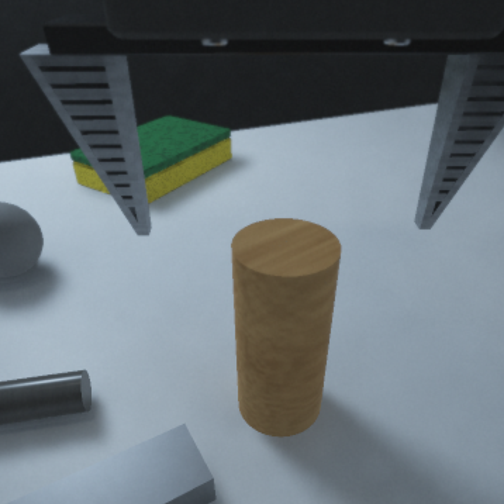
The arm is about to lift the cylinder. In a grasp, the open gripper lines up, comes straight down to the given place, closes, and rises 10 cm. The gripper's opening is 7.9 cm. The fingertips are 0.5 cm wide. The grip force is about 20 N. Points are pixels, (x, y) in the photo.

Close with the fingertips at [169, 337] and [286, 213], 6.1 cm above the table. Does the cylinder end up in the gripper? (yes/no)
no
